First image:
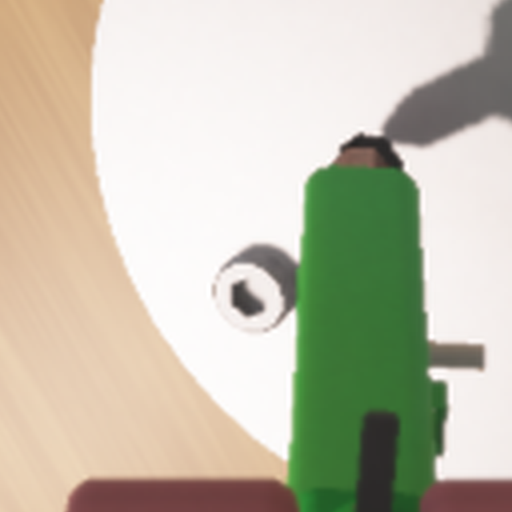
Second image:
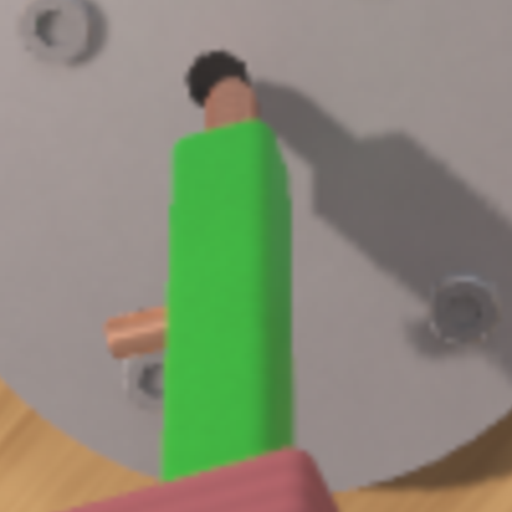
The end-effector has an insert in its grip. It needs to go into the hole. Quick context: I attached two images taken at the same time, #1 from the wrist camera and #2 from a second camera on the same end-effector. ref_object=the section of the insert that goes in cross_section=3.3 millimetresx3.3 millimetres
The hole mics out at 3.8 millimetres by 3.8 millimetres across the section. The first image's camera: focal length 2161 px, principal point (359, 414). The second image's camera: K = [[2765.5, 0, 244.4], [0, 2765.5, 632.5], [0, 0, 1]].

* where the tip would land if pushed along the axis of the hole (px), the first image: (370, 149)
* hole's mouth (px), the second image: (218, 82)
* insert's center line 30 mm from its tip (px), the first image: (359, 407)
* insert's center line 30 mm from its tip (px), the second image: (229, 377)
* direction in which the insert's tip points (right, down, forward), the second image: [0.00, -0.71, 0.70]
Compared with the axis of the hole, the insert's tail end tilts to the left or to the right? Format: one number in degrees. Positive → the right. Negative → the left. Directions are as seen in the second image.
9
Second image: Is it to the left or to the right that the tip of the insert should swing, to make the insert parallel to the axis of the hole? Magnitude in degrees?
right, 9°
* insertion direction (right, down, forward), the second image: [0.07, -0.44, 0.89]
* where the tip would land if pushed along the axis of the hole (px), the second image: (234, 77)
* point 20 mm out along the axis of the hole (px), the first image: (242, 291)
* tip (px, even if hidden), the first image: (359, 160)
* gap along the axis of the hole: 2.1 mm
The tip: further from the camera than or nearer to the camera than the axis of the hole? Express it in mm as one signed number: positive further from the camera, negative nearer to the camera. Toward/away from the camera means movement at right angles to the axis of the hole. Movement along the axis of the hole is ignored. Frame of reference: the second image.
-0.6
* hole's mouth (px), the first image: (369, 167)
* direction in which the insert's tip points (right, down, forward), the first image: [0.00, -0.48, 0.87]
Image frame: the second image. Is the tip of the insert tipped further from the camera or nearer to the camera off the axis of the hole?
nearer
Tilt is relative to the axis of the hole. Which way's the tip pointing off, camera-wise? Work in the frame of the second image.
Toward the camera.
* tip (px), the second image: (232, 85)
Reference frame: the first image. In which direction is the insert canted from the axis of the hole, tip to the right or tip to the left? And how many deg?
left, 19°
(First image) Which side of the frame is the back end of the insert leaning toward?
Right
